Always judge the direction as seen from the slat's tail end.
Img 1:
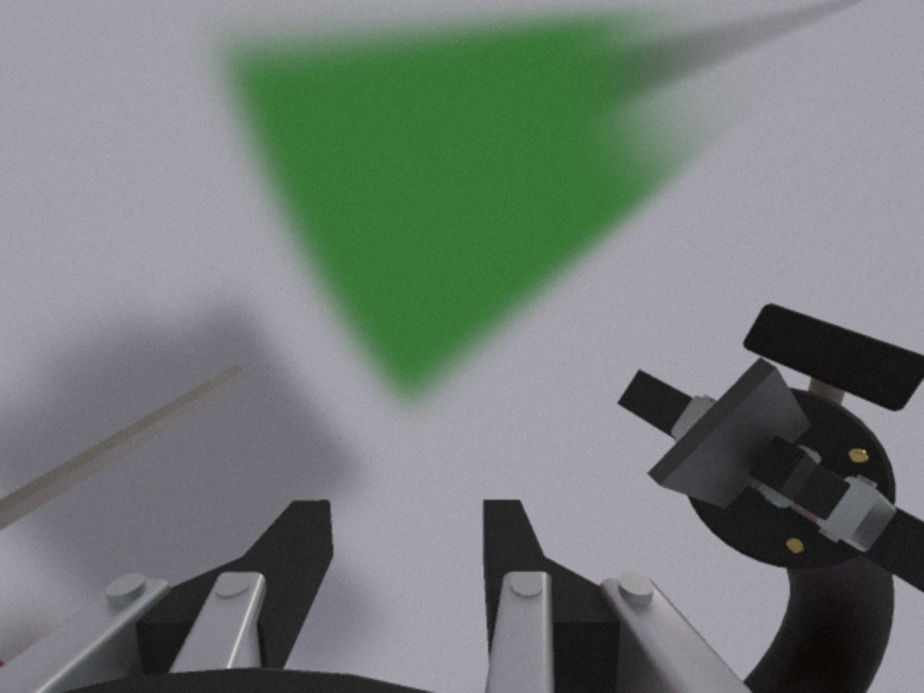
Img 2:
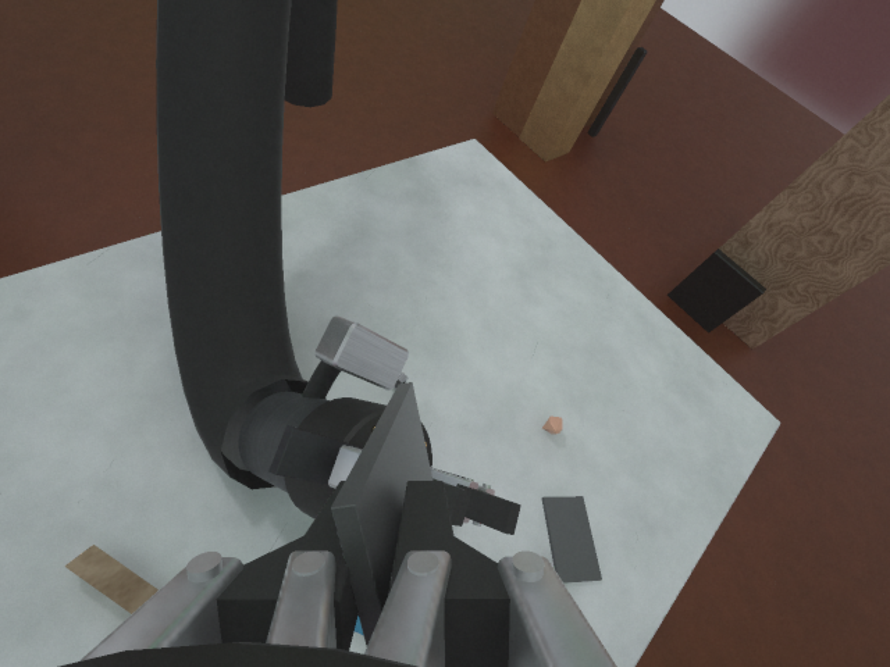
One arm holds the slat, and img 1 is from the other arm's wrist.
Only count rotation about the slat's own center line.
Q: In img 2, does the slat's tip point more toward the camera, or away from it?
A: away

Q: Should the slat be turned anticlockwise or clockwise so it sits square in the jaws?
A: clockwise

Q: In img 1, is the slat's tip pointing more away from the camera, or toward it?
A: toward
